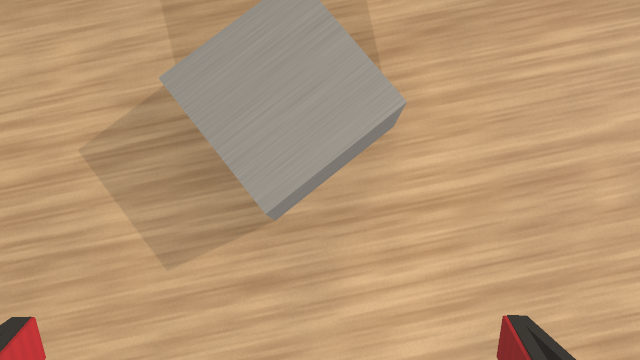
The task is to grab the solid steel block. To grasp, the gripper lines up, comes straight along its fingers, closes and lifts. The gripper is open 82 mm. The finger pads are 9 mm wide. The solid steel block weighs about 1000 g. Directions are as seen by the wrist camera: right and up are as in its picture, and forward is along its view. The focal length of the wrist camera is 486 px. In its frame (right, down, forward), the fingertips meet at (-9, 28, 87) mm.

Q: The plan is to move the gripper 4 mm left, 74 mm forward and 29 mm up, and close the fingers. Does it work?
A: No.

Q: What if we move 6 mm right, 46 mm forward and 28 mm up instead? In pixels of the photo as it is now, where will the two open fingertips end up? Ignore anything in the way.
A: (158, 182) and (458, 180)

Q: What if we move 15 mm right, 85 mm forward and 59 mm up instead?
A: (222, 93) and (453, 91)
